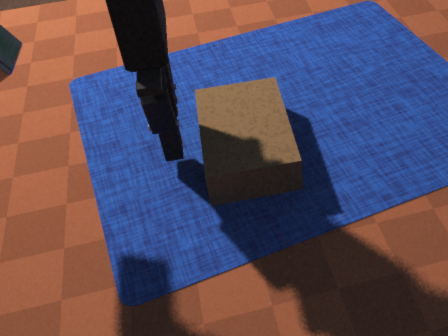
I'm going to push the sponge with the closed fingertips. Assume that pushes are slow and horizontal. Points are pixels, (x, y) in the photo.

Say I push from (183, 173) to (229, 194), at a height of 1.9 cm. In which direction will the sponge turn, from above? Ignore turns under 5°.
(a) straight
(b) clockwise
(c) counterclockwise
c
